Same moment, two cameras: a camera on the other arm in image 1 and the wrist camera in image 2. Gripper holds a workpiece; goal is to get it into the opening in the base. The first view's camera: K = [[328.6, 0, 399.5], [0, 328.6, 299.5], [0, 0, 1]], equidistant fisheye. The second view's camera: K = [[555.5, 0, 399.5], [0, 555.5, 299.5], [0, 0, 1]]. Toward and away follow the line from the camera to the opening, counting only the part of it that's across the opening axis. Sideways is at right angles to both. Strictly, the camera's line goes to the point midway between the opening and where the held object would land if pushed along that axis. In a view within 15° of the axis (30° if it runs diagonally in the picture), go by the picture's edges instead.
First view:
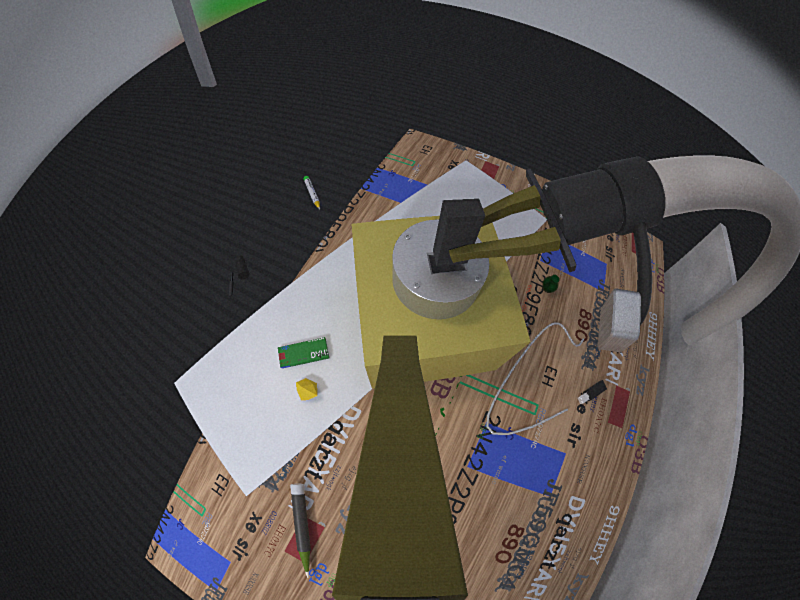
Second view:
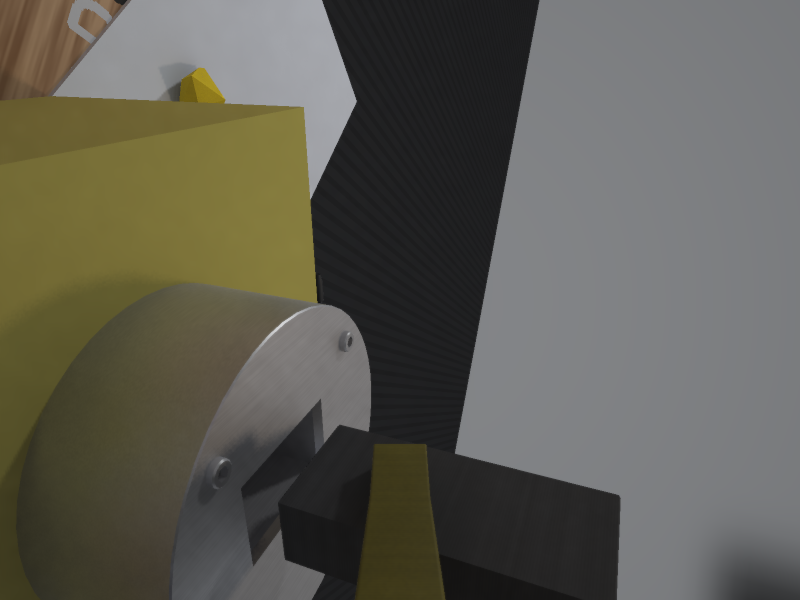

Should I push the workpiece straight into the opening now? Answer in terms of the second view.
Yes. It's lined up and straight, so guide it straight in.
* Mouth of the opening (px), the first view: [447, 261]
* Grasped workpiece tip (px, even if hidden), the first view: [449, 257]
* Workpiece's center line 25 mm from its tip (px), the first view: [454, 242]
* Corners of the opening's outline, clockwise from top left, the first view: [428, 254], [461, 251], [466, 269], [432, 272]
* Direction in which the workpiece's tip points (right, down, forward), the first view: [-0.03, 0.43, 0.90]
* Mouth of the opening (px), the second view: [289, 476]
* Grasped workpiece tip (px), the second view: [312, 487]
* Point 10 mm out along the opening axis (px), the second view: [322, 486]
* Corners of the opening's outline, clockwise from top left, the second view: [318, 407], [322, 466], [256, 554], [246, 489]
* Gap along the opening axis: 7.8 mm
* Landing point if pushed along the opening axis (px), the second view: [286, 479]
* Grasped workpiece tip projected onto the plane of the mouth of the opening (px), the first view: [448, 261]
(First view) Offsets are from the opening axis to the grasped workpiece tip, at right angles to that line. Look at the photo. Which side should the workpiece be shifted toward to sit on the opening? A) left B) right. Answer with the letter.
A
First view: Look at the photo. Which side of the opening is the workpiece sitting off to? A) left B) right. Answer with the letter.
B
